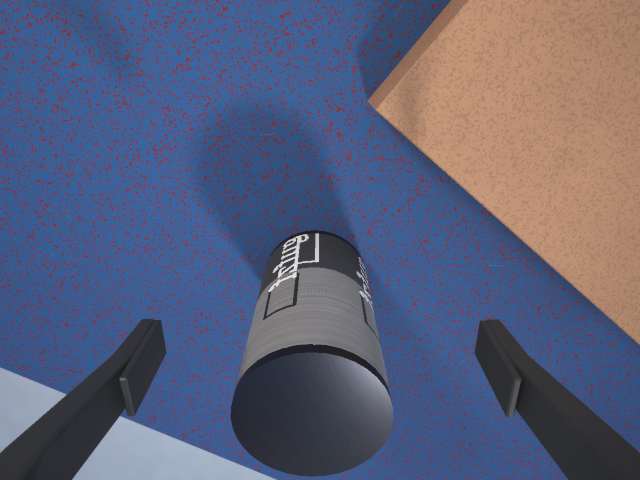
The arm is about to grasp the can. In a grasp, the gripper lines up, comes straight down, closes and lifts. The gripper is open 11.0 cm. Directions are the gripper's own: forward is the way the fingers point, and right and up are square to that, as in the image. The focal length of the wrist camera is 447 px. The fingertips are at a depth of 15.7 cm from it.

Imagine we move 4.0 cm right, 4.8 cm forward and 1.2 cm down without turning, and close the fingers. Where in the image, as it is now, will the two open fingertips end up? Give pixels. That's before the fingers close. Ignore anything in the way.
(288, 296) and (526, 297)

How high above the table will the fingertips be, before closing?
8.1 cm

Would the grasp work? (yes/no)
no

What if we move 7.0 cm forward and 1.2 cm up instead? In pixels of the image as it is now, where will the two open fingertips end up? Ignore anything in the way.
(207, 230) and (433, 230)

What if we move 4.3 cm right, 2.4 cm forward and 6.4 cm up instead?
(284, 140) and (605, 140)
